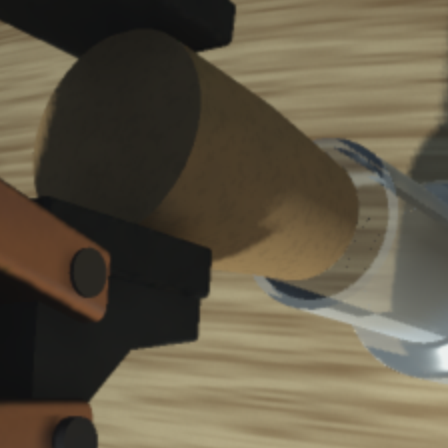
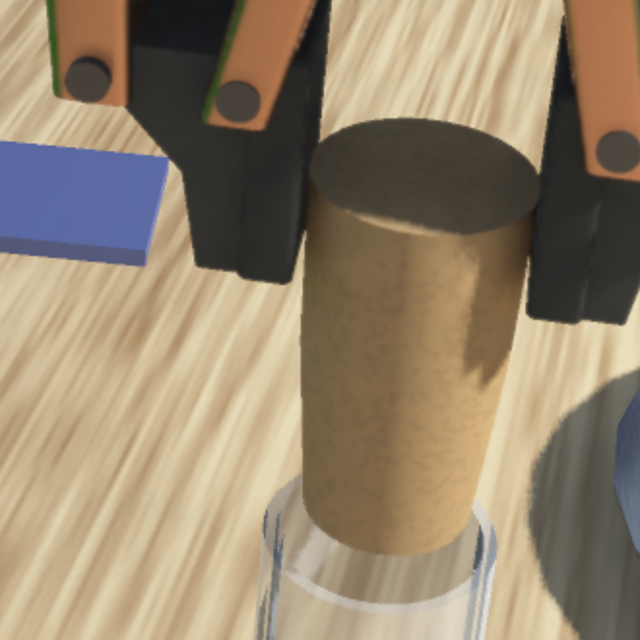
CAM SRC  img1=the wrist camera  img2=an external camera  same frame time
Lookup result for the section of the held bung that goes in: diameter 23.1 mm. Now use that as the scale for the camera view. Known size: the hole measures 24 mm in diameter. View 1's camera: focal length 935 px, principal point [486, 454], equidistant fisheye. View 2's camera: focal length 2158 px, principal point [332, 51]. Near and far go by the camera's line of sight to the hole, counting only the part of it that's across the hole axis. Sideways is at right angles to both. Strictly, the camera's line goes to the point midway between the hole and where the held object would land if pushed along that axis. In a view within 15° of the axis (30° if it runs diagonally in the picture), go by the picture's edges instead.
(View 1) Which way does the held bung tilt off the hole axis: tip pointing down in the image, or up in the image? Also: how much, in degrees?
0.1 degrees down
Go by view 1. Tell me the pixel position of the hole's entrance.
[316, 222]
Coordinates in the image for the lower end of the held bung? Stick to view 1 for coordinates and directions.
[300, 216]
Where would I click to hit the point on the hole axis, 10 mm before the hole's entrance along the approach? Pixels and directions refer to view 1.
[283, 206]
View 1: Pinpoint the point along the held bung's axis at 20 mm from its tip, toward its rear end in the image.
[225, 182]
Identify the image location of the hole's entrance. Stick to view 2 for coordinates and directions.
[380, 532]
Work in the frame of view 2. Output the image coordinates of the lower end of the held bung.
[386, 500]
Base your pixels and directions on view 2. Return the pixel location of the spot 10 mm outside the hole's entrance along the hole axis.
[388, 462]
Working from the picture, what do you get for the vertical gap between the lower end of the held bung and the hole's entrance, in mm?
4.8
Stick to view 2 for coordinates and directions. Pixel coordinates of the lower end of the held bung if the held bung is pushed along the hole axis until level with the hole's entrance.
[382, 533]
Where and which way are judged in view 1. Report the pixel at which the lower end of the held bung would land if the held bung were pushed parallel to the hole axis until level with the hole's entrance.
[316, 224]
